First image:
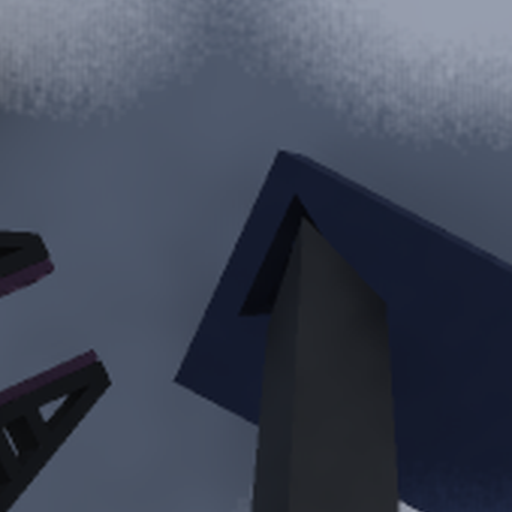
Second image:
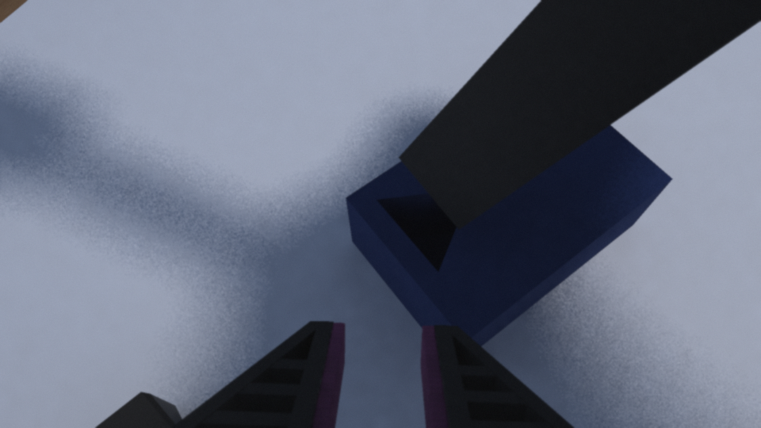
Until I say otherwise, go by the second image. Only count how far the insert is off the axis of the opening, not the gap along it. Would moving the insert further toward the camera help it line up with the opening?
Yes
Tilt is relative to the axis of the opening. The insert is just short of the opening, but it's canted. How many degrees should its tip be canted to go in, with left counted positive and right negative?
-23°
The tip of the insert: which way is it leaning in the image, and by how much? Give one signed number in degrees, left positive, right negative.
23°
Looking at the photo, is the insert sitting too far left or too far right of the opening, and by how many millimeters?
Too far right, 2.1 mm
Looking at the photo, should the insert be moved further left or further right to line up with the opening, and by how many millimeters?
Further left, 2.1 mm
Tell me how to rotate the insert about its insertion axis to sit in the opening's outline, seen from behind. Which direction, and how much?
Clockwise, 7 degrees
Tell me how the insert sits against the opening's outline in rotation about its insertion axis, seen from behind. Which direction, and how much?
Counterclockwise, 7 degrees
